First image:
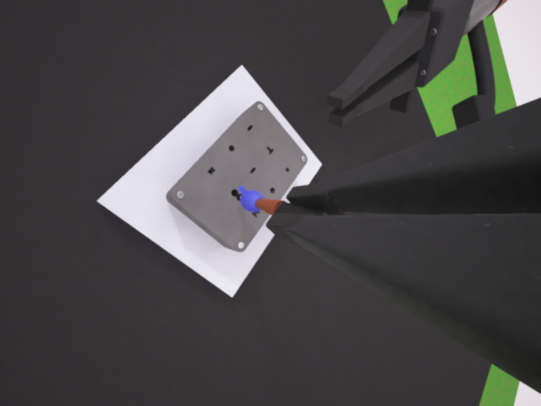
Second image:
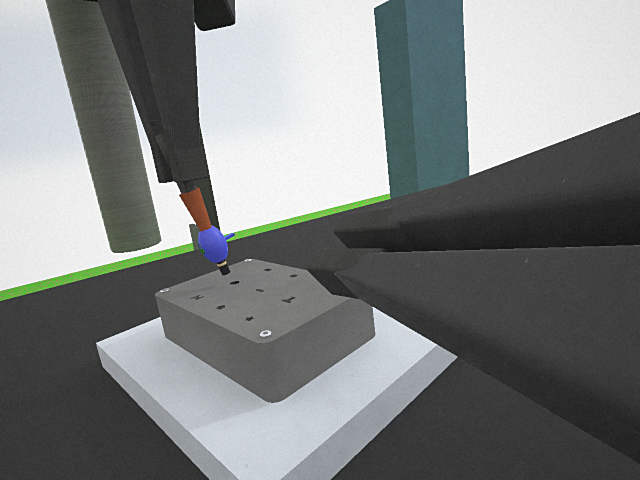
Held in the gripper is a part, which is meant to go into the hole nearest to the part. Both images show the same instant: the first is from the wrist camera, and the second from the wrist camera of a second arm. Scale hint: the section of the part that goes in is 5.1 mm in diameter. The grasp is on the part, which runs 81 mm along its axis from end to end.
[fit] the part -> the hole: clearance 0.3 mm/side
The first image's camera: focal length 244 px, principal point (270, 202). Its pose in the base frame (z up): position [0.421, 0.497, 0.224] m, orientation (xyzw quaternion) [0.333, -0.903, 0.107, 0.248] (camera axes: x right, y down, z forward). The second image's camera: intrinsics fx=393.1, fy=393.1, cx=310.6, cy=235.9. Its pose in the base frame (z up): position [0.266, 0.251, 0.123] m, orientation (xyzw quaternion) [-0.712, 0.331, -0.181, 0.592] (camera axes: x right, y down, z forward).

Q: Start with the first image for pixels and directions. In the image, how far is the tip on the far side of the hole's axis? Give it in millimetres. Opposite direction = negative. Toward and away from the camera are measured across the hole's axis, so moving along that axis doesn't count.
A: 0
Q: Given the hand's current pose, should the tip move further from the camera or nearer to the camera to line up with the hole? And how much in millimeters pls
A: 0 mm
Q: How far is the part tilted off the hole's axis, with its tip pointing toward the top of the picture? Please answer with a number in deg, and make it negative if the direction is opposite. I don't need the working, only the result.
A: 12
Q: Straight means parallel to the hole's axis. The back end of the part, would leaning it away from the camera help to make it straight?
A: No
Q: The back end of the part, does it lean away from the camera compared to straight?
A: Yes
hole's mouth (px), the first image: (234, 192)
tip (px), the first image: (239, 197)
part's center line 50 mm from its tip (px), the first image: (281, 210)
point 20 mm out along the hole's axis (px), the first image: (246, 191)
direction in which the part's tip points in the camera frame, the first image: [-0.59, -0.17, 0.79]
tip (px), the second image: (226, 273)
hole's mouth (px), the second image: (234, 282)
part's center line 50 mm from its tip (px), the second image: (188, 190)
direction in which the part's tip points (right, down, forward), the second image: [0.33, 0.90, 0.30]
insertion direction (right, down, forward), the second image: [0.13, 0.96, 0.23]
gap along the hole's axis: 6 mm
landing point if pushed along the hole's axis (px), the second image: (228, 283)
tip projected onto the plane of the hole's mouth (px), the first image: (235, 197)
